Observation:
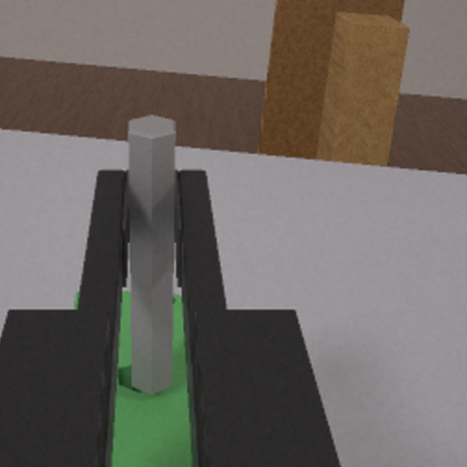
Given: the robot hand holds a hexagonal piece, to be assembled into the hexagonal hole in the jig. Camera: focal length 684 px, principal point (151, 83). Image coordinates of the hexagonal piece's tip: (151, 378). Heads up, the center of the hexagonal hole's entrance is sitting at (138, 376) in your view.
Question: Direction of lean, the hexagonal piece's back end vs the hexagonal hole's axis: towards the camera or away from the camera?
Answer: Towards
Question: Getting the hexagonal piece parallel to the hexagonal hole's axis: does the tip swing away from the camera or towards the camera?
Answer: Towards
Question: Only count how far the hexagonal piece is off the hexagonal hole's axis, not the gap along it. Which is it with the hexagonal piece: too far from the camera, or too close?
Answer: Too close to the camera, 4.2 mm.
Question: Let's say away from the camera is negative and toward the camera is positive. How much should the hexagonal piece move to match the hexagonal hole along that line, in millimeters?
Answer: -4.2 mm
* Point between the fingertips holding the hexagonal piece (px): (151, 195)
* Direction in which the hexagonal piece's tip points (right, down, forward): [0.00, 0.93, 0.36]
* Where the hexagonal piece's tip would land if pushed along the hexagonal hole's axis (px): (151, 387)
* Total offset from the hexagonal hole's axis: 5.7 mm
